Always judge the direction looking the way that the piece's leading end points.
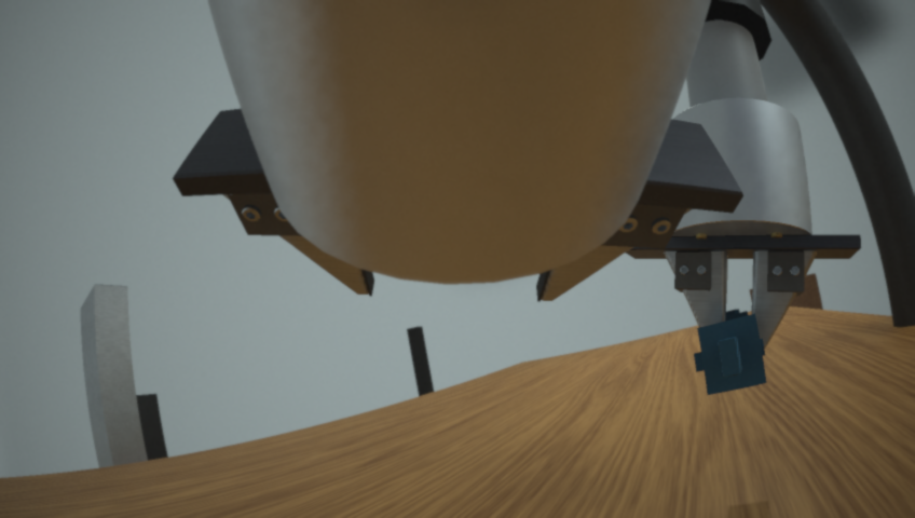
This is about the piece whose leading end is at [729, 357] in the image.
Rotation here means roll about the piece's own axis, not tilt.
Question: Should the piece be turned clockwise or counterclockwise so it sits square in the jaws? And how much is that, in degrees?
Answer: 16 degrees counterclockwise
